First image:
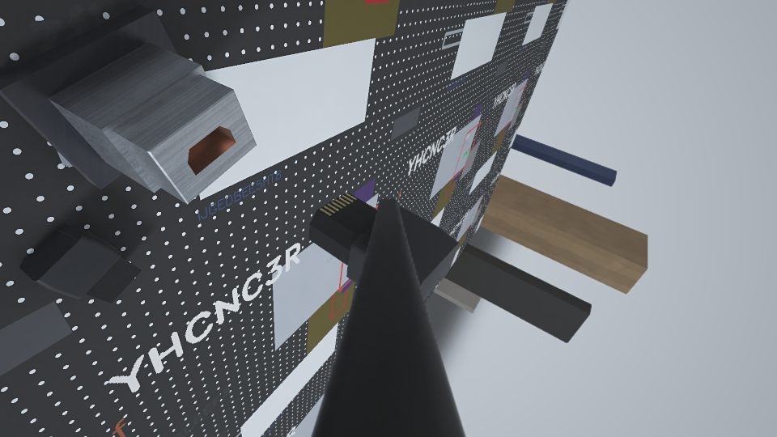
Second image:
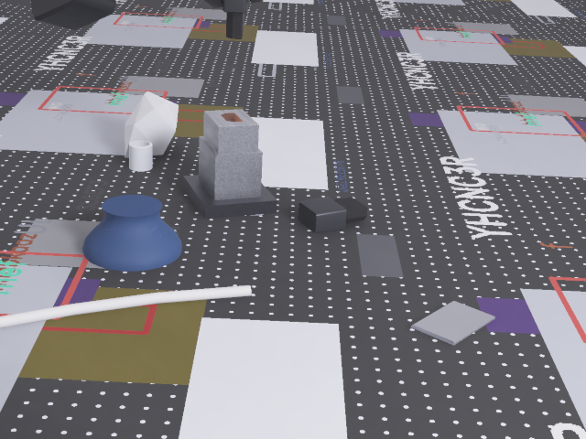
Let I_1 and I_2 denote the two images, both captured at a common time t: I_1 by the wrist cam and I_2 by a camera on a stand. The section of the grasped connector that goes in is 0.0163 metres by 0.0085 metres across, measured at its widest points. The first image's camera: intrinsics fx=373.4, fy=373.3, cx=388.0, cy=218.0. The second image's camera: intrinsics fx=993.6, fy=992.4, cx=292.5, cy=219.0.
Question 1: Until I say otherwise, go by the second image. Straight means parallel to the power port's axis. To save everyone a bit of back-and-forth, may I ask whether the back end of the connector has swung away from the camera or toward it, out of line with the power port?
Toward
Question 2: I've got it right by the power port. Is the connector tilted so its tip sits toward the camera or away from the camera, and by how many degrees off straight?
Tip away from the camera, 4°
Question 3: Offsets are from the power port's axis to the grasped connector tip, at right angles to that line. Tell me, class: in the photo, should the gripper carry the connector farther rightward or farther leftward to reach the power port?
It should carry it farther leftward.
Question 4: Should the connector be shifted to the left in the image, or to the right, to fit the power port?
It should be shifted to the left.
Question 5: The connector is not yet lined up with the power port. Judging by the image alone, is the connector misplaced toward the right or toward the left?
Toward the right
